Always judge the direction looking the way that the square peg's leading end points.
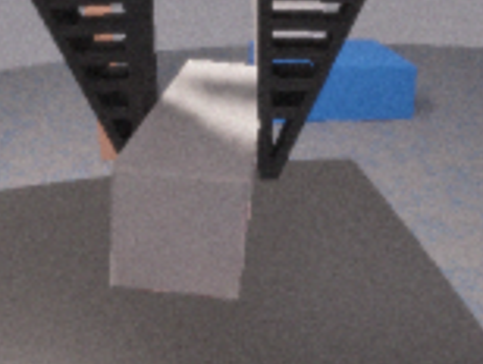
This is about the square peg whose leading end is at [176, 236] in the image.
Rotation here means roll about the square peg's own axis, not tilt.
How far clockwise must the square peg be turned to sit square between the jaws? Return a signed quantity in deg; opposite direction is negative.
5.7

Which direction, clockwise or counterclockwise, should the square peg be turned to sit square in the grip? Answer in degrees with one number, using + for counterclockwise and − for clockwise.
-5.7
